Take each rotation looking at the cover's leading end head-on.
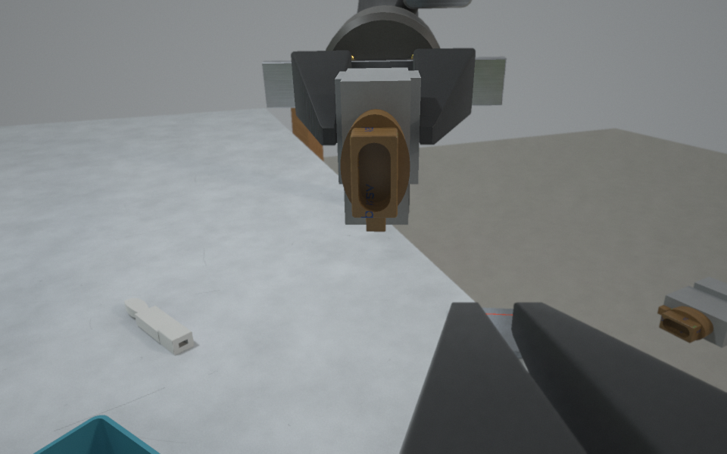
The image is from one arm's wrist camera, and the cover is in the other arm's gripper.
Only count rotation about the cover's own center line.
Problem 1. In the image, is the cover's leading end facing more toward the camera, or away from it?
toward
